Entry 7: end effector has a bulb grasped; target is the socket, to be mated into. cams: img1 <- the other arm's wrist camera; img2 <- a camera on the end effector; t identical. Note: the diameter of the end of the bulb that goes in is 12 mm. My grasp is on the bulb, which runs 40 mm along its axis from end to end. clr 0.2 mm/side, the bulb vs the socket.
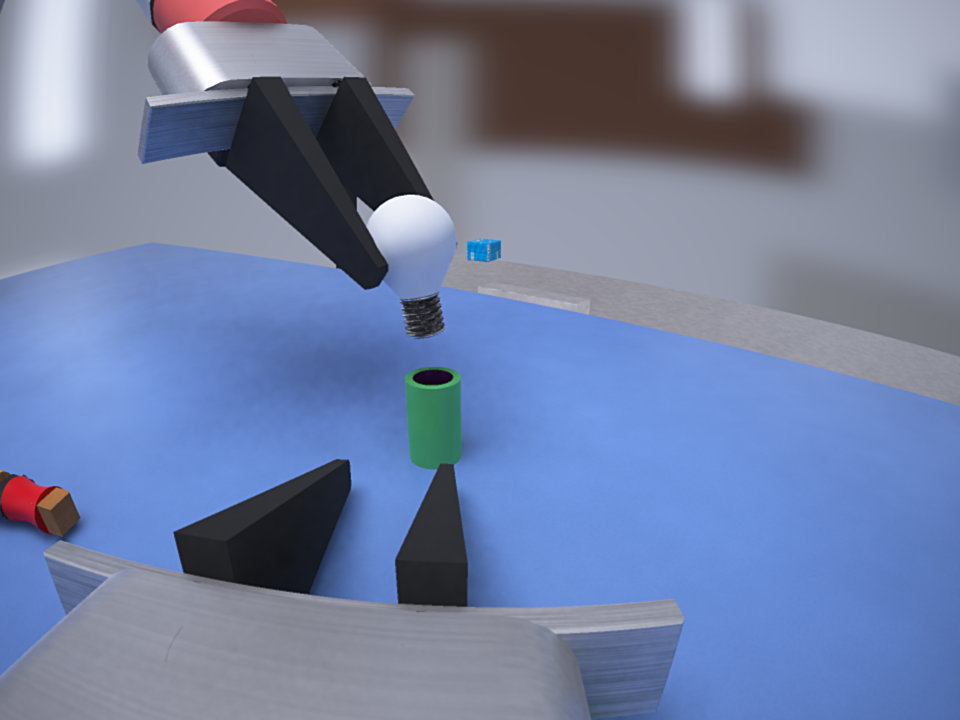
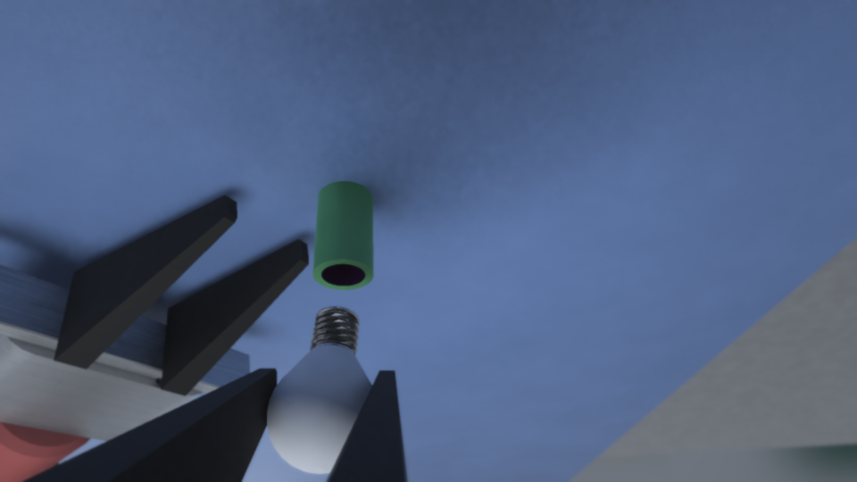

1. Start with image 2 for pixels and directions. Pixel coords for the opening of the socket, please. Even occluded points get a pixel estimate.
x=343, y=275
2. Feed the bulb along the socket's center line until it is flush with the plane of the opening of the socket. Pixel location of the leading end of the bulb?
x=339, y=272
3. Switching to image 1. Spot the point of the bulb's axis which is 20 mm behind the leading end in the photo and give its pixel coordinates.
x=414, y=266
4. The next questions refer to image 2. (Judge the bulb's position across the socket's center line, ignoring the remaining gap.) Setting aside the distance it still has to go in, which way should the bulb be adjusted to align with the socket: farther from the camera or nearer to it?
Farther
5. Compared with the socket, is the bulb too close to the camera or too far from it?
Too close
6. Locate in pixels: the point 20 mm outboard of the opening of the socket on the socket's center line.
x=341, y=340
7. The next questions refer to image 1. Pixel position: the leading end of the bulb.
x=425, y=332
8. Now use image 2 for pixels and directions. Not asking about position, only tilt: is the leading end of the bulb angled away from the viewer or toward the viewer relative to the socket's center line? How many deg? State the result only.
7° away
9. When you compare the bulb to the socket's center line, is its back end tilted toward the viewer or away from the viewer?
Toward
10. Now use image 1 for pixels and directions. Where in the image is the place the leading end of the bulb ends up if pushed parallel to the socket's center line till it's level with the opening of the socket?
x=427, y=376
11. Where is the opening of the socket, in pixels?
x=432, y=377
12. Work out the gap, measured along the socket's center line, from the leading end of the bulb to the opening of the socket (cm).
1.4
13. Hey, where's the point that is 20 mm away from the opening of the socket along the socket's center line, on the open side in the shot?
x=431, y=313
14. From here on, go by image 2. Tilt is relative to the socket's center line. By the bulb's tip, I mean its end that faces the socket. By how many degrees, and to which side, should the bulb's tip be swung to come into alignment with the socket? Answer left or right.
5 degrees, left
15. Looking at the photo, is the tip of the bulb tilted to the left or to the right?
To the right.
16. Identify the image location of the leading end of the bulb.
x=338, y=317
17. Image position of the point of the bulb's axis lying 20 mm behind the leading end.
x=328, y=386
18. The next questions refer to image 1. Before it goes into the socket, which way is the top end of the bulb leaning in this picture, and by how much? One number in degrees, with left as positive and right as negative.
8°
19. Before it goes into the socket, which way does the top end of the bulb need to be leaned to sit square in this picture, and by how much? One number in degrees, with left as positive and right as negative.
-8°
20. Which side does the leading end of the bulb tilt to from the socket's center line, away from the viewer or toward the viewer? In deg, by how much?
2° toward
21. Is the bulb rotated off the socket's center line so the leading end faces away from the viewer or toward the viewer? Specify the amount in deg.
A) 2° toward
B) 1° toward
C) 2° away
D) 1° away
A
